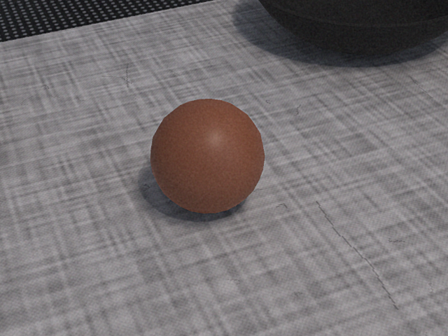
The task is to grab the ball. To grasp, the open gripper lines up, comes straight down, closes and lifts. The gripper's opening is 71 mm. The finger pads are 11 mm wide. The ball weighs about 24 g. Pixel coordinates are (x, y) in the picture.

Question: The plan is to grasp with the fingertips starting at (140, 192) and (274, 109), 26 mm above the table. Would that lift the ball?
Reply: Yes.
